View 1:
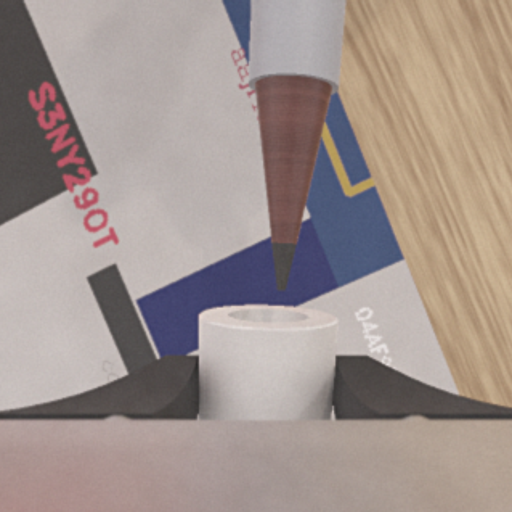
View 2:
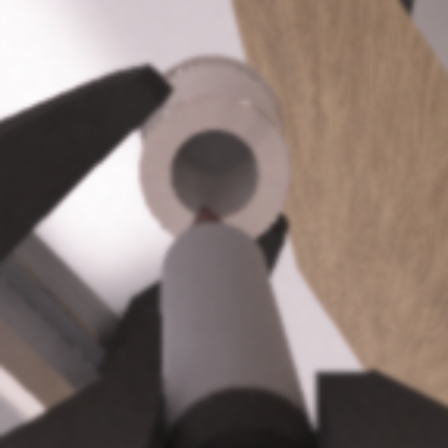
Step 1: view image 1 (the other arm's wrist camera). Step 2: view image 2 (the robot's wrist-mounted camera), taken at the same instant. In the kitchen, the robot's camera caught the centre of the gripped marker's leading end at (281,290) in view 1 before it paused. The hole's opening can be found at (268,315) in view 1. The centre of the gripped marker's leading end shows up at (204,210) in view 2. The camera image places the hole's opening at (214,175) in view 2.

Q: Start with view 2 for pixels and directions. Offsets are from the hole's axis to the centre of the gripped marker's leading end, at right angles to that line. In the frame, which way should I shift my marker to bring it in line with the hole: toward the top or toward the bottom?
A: top
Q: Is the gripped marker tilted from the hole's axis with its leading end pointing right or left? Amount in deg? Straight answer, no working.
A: left, 2.1°
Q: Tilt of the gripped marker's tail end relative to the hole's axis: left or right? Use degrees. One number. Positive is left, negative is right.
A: -2.1
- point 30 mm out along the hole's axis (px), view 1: (273,154)
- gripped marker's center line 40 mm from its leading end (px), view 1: (295,53)
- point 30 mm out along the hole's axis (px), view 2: (217,222)
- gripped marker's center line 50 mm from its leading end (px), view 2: (219,309)
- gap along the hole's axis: 5.7 mm
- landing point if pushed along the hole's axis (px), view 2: (204,201)
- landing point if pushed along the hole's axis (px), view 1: (280,319)
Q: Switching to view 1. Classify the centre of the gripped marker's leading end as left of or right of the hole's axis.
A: right
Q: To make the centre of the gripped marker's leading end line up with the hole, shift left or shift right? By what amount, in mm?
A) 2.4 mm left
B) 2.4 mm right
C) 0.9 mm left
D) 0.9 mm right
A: A
